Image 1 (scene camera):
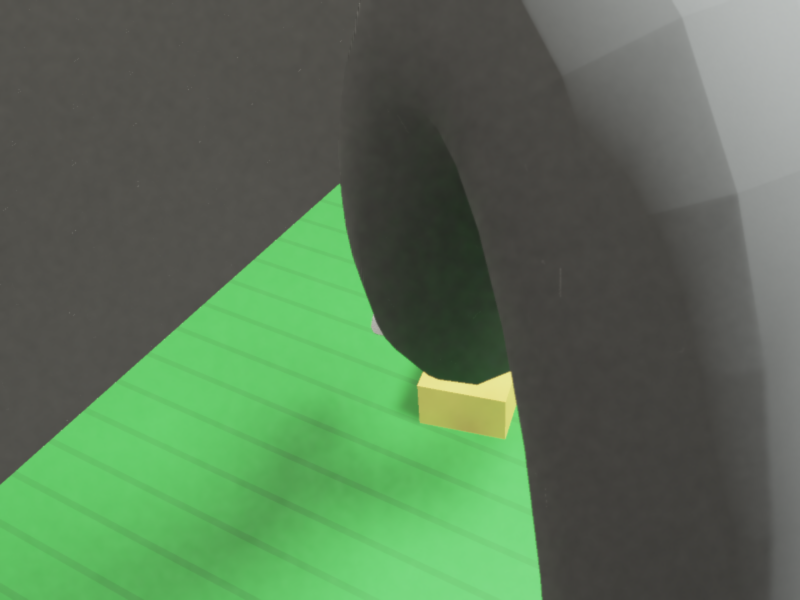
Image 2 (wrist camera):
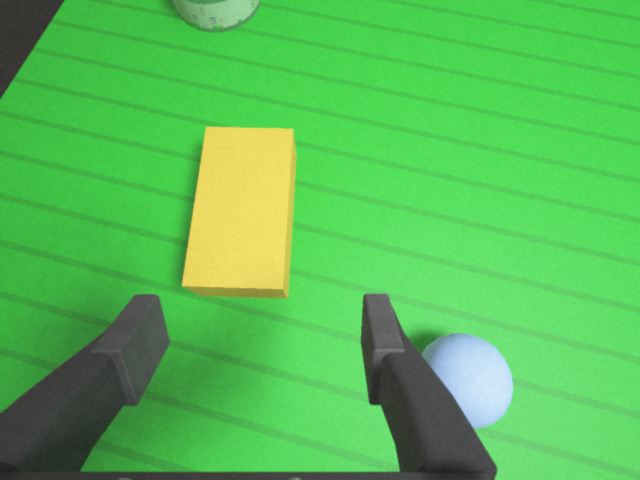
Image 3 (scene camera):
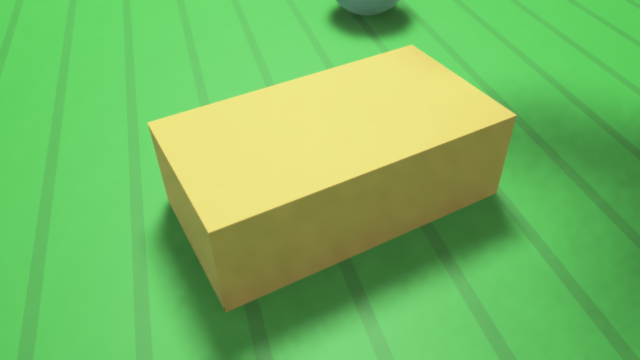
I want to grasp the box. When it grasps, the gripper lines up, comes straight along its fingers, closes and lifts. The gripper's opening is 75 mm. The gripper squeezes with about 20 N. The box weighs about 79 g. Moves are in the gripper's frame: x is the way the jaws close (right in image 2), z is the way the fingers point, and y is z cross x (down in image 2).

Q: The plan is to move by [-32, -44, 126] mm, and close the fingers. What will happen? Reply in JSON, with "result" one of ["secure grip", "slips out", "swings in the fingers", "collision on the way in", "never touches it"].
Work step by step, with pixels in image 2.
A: Open fingertips: [176, 138] and [294, 137]
Their height above the table: 75 mm
Way in: clear.
Between the pads: nothing. They close 40 mm to the side of it.
Answer: {"result": "never touches it"}
